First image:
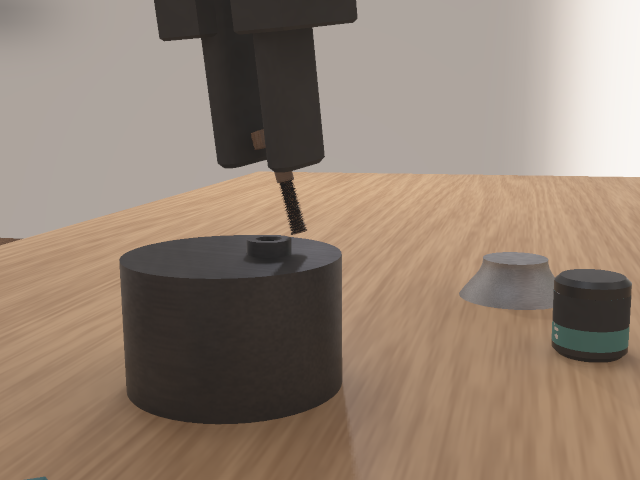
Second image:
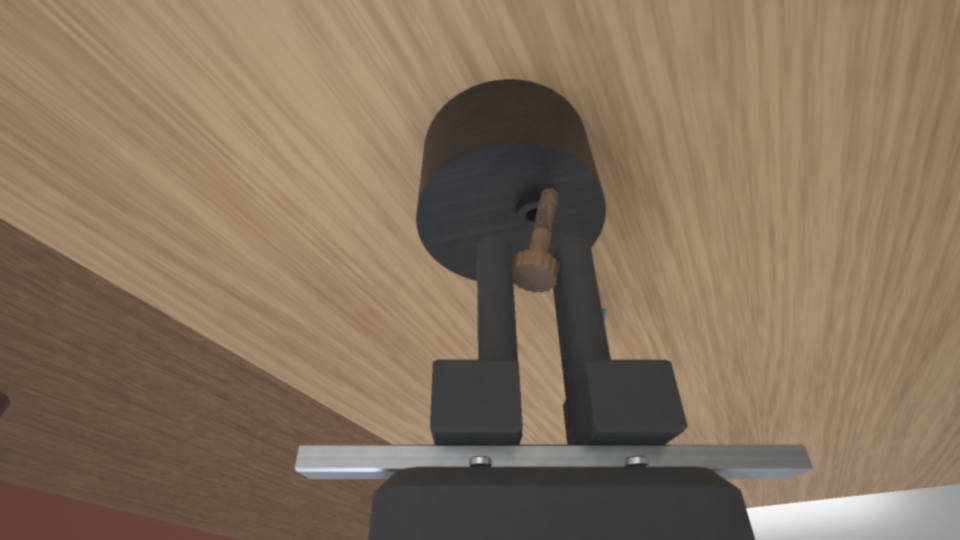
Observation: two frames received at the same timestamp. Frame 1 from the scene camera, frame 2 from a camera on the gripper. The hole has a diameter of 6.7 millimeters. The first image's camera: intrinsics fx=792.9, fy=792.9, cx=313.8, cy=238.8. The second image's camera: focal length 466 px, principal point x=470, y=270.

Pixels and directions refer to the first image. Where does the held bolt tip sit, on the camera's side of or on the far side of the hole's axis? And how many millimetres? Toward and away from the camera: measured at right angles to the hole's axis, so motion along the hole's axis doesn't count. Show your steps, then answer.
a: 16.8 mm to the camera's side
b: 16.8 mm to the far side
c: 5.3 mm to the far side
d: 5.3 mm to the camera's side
The first image: tip at x=299, y=232, hole at x=268, y=238
The second image: tip at x=549, y=195, hole at x=536, y=217
Let g be the gap along the axis, d the offset away from the first image's camera, and s the offset to the right in the first image
s ≈ 10.0 mm
In the first image it looks 1.7 mm out along the axis: 0.98 g + 0.18 d = 1.7
In the second image it looks -6.7 mm out along the axis: 0.68 g - 0.61 d - 0.4 s = -6.7
Solving: g = 0.8 mm, d = 5.3 mm
=> c

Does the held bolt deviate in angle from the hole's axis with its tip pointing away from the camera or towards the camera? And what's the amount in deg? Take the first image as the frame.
Towards, 6 deg

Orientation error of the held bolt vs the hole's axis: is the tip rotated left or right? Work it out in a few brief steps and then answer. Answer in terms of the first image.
Tip at x=299, y=232
10 mm back along its center line: x=291, y=203
If it were straight, that would be at x=298, y=202
The difference has a component of 7.3 px left
At about 3.04 px/mm, that's 7.3 / 3.04 = 2.4 mm
Its tail end leans asin(2.4 / 10) = 14° that way, so its tip points right
=> Right
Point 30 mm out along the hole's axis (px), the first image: x=266, y=145
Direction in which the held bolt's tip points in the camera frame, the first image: [0.25, 0.96, 0.08]
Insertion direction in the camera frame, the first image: [0.01, 0.98, 0.18]
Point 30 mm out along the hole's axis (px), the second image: x=545, y=281
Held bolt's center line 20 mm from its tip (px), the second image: x=540, y=239
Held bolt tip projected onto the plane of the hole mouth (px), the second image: x=549, y=193
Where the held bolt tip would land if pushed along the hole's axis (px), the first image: x=299, y=235
